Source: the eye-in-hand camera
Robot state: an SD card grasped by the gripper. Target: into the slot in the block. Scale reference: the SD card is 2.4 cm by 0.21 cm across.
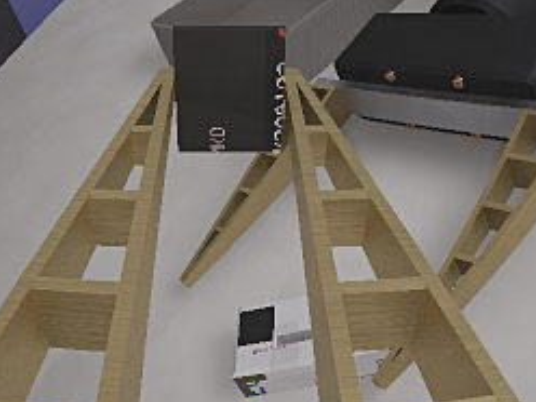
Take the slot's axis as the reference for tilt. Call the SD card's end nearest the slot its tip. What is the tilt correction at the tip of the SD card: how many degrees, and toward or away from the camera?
7° toward the camera
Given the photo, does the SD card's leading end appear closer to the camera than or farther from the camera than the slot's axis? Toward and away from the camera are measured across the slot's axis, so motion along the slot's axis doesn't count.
closer
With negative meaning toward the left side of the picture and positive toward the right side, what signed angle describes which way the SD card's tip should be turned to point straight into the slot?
+20°
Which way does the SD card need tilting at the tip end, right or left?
Right
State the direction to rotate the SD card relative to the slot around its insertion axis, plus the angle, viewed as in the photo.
clockwise, 4°
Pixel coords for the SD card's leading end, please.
(229, 150)
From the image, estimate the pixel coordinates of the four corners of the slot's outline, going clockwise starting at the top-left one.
(276, 335), (354, 318), (355, 329), (275, 345)
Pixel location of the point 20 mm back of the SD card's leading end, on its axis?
(229, 76)
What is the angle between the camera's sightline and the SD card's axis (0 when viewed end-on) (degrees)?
54
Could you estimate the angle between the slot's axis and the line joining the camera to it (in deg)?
40
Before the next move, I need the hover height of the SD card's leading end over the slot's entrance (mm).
80.5
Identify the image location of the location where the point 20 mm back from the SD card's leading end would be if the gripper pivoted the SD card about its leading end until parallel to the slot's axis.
(196, 80)
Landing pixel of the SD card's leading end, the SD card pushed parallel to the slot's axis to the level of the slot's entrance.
(322, 346)
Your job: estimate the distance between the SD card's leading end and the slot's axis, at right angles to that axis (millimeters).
6.5
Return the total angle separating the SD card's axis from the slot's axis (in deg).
21
